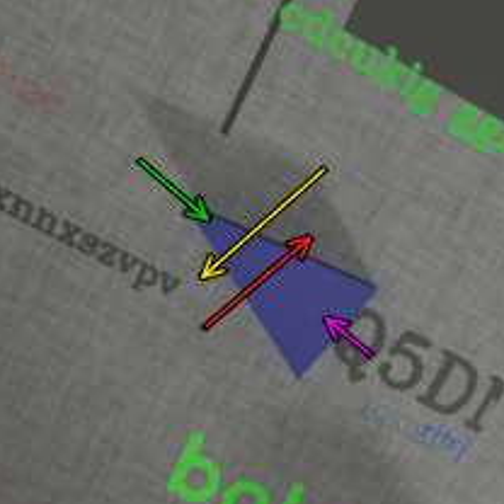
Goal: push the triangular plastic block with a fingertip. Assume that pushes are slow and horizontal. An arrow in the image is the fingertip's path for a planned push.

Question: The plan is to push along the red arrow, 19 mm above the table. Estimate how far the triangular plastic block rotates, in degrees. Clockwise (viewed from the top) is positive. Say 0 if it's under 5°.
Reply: 58
